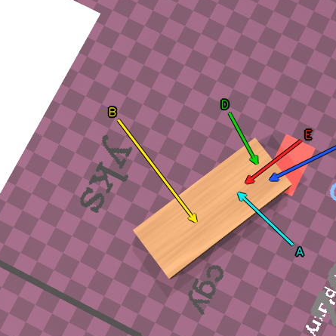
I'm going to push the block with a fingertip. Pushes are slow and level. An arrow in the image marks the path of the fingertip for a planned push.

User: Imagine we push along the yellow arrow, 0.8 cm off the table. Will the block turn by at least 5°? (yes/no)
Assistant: yes
